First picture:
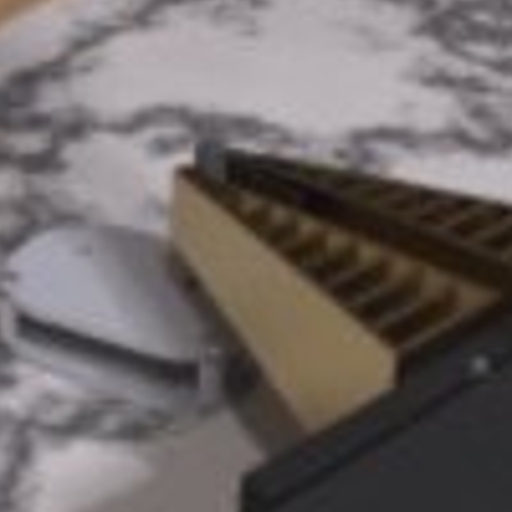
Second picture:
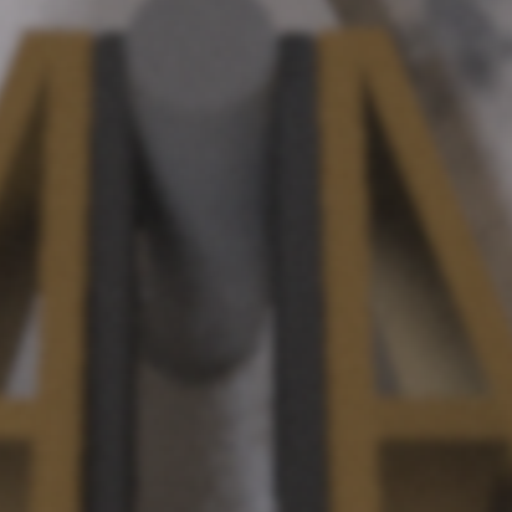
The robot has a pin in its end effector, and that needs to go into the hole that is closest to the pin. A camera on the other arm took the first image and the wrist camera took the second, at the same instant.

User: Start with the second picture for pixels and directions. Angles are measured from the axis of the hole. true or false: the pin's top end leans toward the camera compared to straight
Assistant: true
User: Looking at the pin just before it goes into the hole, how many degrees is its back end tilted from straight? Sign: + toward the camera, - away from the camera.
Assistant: +2°
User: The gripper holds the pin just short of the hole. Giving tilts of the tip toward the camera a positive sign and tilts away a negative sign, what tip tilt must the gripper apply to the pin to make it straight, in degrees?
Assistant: +2°
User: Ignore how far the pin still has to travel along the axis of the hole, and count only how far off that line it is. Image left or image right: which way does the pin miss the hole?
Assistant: Image right
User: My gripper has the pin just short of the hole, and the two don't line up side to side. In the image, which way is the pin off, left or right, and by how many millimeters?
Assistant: Right, 0.8 mm
